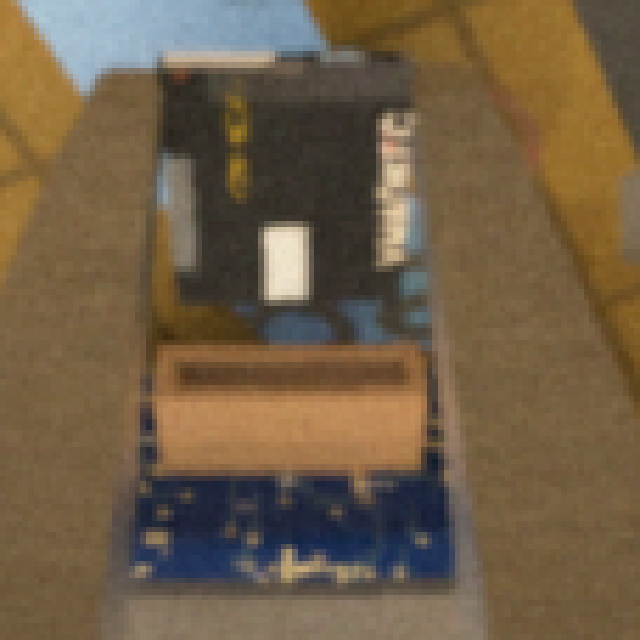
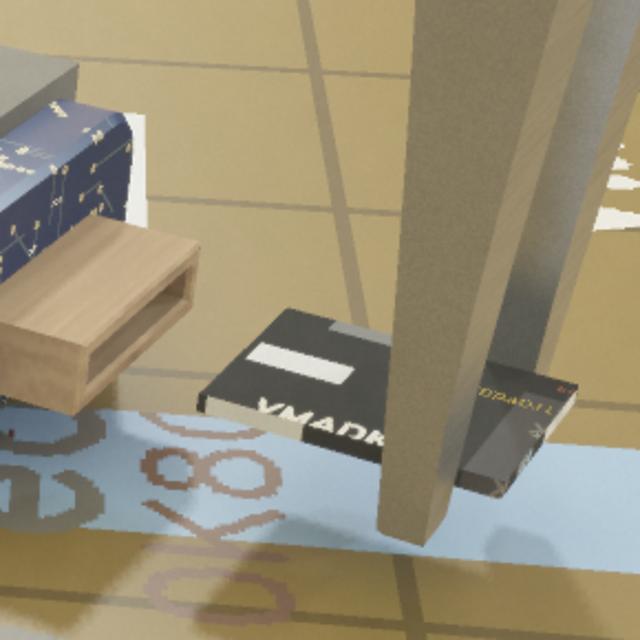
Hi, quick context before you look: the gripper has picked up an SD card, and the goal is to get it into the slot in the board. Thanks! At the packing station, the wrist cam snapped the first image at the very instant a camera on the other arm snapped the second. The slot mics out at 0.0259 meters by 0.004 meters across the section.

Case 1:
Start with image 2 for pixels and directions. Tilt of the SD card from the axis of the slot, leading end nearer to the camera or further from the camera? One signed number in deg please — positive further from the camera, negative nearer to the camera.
0

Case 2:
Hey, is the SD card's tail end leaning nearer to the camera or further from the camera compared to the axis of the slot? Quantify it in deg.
0°

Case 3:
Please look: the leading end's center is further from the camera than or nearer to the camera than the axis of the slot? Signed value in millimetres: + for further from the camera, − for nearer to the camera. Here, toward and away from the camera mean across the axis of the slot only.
0

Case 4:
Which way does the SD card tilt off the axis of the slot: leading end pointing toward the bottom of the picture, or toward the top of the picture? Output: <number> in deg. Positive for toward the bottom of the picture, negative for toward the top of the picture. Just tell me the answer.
0

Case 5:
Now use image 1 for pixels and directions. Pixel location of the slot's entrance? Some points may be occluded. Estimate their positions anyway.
(290, 371)

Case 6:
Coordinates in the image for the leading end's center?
(289, 298)

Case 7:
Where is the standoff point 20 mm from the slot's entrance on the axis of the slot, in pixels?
(288, 245)

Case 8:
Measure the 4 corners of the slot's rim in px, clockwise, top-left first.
(176, 358), (402, 355), (405, 381), (174, 384)

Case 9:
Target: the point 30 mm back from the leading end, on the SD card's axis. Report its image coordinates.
(286, 75)

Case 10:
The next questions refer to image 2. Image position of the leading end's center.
(242, 357)

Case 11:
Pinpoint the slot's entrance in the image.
(141, 327)

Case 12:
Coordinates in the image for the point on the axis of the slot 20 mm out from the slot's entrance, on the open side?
(316, 375)

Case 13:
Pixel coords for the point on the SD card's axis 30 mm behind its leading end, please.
(521, 435)

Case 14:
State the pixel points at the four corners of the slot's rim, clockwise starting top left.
(91, 356), (191, 267), (187, 299), (87, 389)

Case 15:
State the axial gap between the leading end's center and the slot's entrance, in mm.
12 mm

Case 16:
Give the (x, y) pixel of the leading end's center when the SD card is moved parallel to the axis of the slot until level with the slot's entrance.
(140, 329)

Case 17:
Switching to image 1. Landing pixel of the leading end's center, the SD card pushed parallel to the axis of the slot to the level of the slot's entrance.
(289, 369)
